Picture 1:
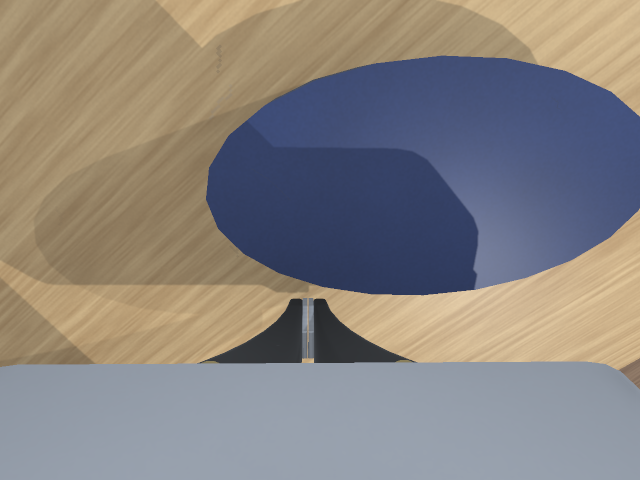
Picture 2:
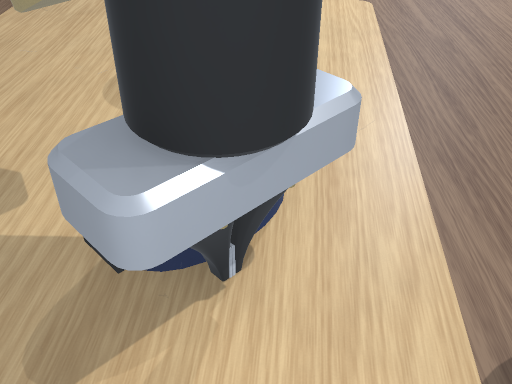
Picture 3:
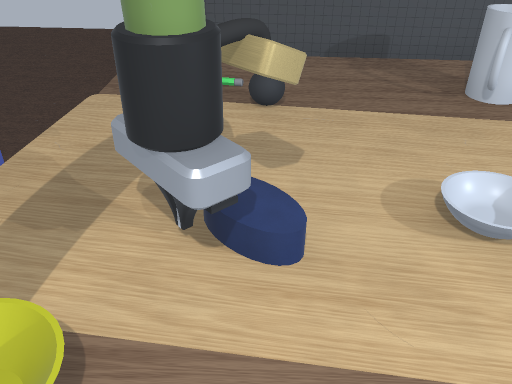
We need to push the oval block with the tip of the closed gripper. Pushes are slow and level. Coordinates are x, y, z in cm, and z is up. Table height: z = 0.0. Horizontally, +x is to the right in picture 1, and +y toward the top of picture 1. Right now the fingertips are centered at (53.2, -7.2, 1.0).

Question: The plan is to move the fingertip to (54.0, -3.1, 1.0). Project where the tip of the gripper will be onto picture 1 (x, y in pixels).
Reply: (336, 182)

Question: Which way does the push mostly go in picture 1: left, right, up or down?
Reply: up

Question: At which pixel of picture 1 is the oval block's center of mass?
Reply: (415, 174)

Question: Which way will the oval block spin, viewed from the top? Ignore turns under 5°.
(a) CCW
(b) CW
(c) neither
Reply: b

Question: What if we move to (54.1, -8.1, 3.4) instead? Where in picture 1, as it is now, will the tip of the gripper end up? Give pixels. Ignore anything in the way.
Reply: (343, 390)

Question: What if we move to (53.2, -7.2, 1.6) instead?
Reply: (307, 321)

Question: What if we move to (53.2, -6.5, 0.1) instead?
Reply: (307, 276)
